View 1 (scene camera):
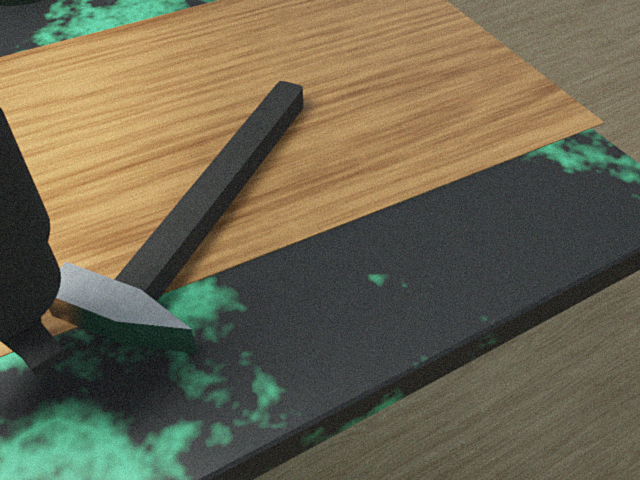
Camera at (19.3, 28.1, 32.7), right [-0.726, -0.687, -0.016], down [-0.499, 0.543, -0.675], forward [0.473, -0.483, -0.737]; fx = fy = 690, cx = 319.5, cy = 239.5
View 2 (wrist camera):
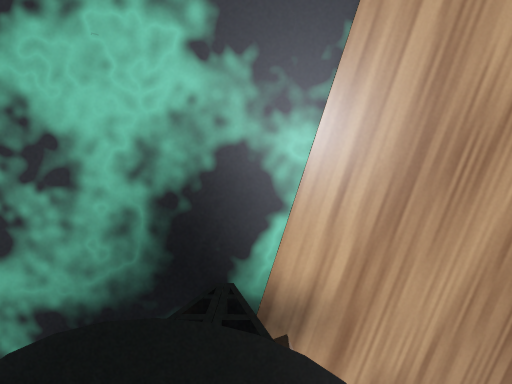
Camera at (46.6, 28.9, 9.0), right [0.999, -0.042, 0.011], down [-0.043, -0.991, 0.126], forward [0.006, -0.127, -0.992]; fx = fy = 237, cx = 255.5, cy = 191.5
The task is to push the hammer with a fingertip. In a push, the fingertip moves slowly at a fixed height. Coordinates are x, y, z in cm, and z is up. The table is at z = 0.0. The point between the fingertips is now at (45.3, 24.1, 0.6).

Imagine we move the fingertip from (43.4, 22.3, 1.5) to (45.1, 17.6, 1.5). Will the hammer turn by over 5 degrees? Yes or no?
No
